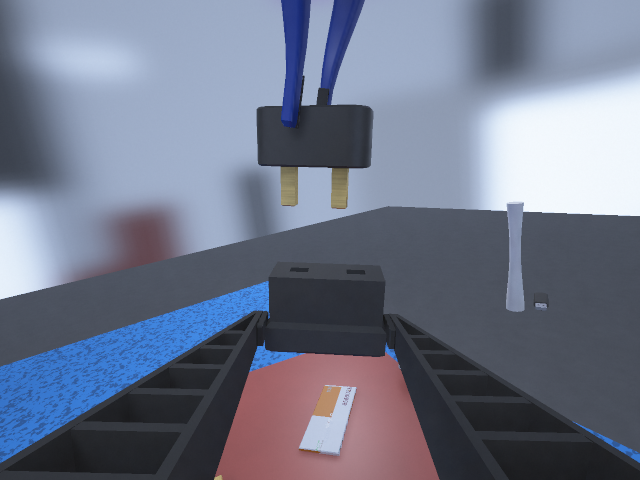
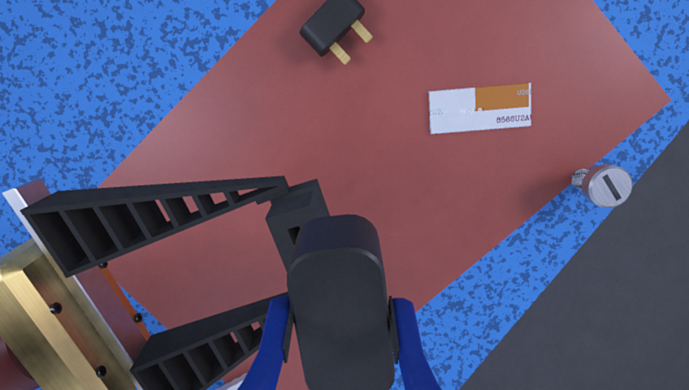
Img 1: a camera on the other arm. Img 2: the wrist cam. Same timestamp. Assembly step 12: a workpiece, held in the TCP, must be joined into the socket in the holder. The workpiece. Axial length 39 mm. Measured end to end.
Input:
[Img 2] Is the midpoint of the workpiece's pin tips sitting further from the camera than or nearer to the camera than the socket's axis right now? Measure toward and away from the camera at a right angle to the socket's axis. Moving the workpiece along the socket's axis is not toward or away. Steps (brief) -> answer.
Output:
Img 2: leading end at x=344, y=258, socket at x=305, y=259
Img 1: leading end at x=313, y=206, socket at x=327, y=270
Let g be the gap along the axis, d the offset away from img 2's camera, and s the offset to the right in img 2
s ≈ 14.0 mm
In img 2 it looks -2.7 mm out along the axis: 0.48 g + 0.87 d - 0.08 s = -2.7
In img 1 it looks 27.0 mm out along the axis: 0.94 g - 0.14 d + 0.3 s = 27.0
Solving: g = 22.2 mm, d = -14.0 mm
Answer: nearer
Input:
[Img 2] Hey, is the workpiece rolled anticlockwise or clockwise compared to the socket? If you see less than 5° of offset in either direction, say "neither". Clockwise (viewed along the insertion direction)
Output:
clockwise
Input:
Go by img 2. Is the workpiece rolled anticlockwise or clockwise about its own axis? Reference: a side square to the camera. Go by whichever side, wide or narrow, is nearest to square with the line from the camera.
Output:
anticlockwise
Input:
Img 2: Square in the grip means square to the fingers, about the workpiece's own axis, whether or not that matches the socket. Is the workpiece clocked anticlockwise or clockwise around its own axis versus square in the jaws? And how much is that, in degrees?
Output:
anticlockwise, 8°
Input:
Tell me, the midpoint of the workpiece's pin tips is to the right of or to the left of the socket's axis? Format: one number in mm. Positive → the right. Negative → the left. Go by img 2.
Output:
14.0
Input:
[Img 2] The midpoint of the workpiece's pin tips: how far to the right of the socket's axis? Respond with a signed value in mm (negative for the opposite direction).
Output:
14.0
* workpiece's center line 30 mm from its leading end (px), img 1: x=314, y=133
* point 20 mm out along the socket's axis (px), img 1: x=328, y=220
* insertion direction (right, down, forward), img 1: [-0.02, 0.97, 0.25]
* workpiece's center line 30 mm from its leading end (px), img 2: x=343, y=310
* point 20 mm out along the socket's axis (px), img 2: x=300, y=286
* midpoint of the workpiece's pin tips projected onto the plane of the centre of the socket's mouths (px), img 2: x=344, y=231
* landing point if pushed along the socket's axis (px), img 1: x=313, y=256
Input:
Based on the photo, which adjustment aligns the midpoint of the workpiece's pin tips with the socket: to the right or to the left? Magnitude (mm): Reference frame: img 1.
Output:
right, 6.0 mm
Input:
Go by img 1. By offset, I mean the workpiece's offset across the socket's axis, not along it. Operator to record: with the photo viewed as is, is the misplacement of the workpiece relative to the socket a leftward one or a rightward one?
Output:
Leftward
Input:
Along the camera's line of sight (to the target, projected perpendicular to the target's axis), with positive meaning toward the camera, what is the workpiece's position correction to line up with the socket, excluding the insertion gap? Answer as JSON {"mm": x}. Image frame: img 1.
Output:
{"mm": 18.8}
